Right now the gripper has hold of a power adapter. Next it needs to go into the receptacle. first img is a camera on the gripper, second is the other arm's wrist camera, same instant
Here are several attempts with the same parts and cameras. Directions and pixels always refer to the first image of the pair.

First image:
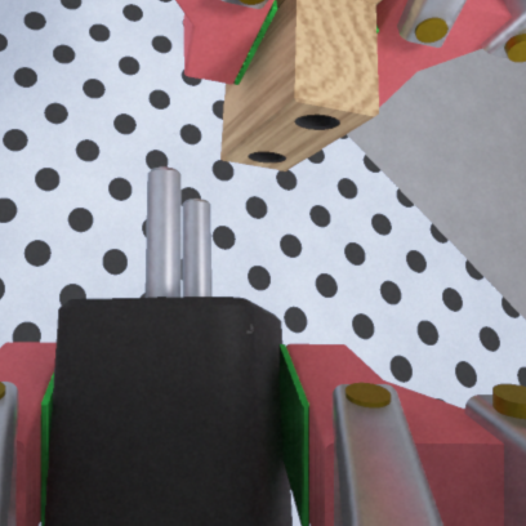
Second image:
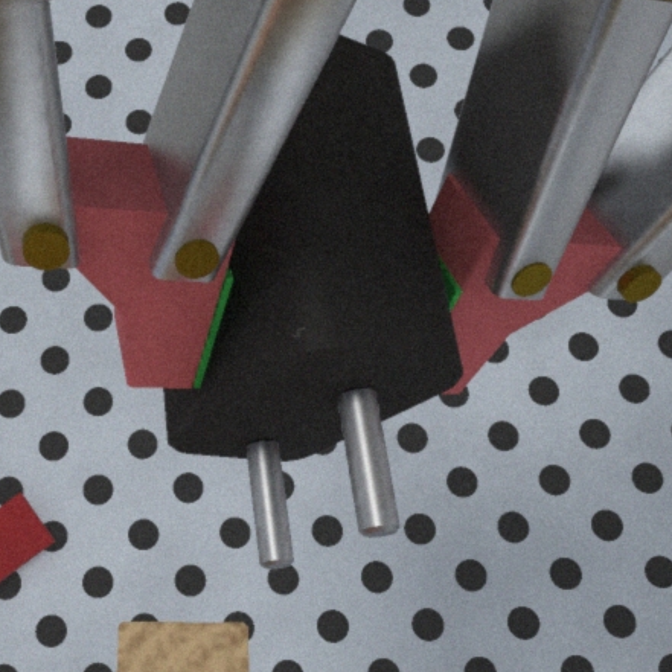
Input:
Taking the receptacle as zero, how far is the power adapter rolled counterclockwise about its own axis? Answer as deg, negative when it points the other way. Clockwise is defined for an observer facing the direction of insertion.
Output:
29

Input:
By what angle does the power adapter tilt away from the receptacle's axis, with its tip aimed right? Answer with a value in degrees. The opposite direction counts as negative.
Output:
-5

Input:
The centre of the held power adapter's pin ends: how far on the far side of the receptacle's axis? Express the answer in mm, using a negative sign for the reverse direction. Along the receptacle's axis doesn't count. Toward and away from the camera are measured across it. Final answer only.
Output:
-5

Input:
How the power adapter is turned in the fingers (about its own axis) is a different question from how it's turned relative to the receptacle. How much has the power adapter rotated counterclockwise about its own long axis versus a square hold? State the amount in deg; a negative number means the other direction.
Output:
14

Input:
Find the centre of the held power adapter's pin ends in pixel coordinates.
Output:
(181, 187)

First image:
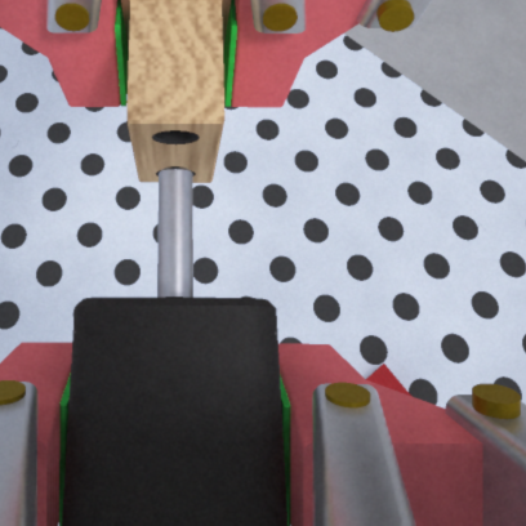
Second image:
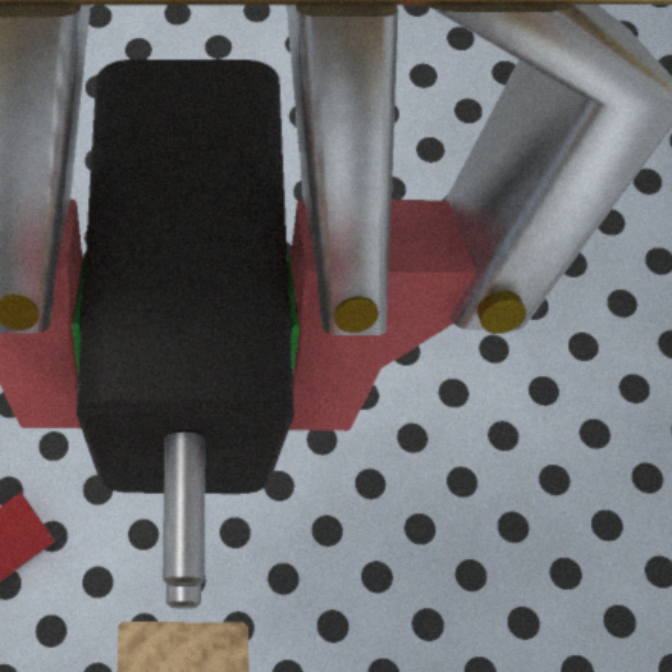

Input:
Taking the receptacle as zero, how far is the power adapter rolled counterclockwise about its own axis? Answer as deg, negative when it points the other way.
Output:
0

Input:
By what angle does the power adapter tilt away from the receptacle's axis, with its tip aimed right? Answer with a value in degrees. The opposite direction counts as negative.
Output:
0

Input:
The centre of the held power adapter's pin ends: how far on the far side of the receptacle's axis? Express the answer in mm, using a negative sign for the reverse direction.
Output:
0

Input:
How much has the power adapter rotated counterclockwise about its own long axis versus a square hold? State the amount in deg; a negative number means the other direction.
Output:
0

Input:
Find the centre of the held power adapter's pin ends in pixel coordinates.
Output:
(175, 187)

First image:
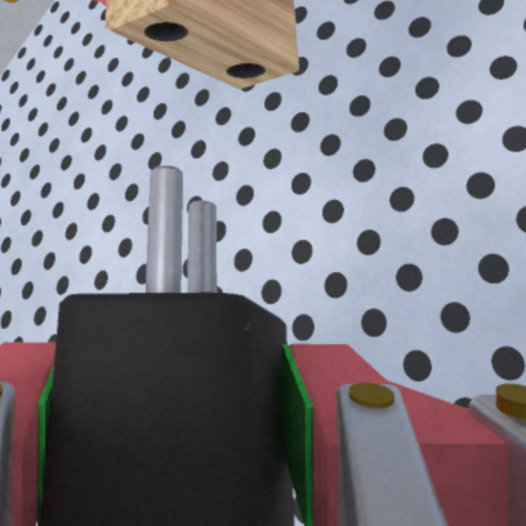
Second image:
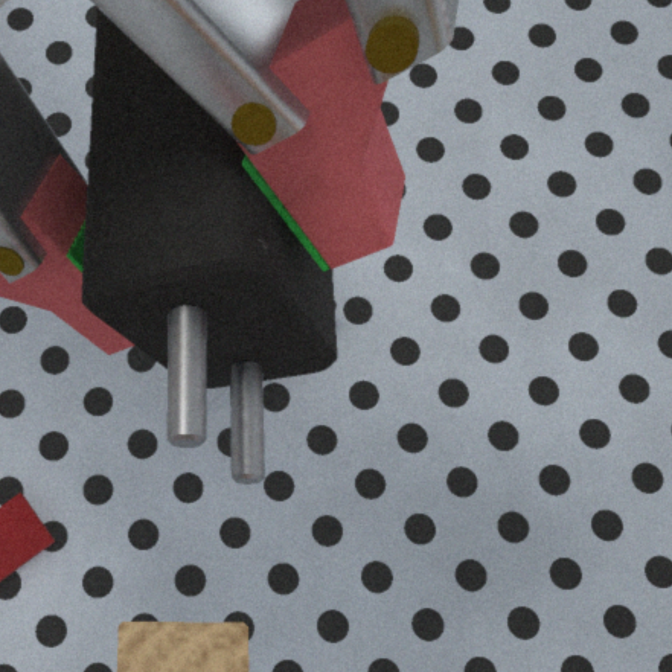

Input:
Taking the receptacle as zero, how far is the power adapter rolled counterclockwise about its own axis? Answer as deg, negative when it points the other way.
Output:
-25

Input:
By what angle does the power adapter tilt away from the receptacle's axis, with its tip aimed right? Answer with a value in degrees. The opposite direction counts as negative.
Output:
1

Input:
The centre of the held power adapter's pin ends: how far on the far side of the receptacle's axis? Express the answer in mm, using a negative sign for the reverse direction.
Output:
2

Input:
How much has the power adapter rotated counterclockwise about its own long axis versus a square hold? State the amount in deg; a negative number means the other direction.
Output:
16

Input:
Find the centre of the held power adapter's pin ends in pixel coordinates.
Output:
(186, 187)

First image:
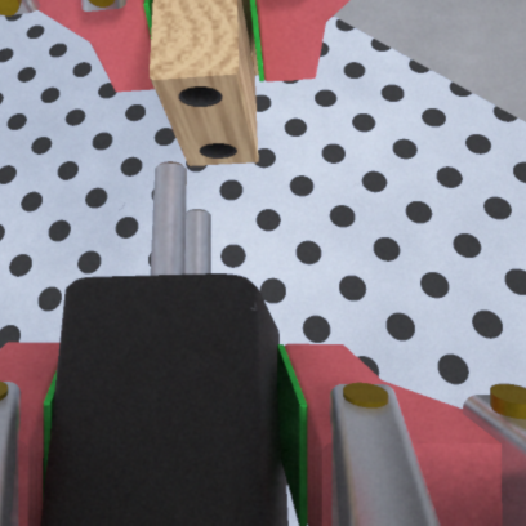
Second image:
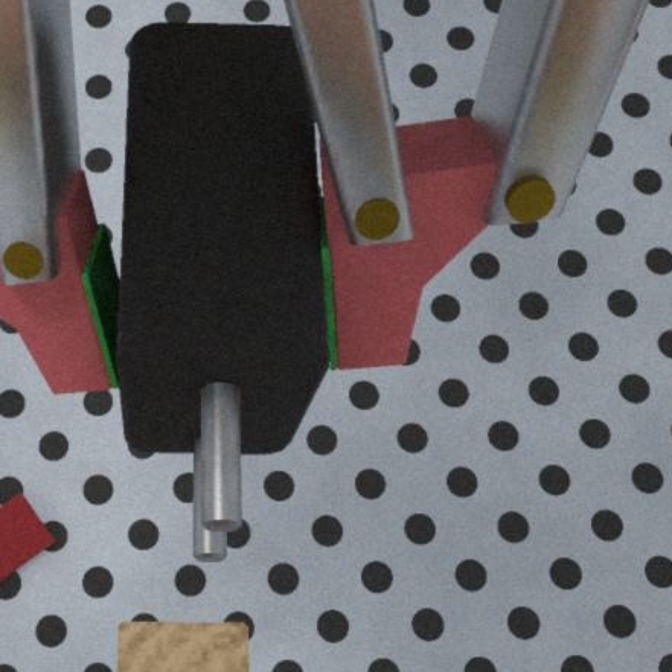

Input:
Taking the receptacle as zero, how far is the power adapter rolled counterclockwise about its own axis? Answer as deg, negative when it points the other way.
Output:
2

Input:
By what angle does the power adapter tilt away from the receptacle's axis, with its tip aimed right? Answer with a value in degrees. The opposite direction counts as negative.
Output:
0

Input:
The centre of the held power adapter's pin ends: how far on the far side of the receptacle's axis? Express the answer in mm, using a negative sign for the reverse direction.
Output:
1

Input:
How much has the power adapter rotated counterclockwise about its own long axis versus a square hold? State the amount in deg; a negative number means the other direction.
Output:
13

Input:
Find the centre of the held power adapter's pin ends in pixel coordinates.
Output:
(185, 191)
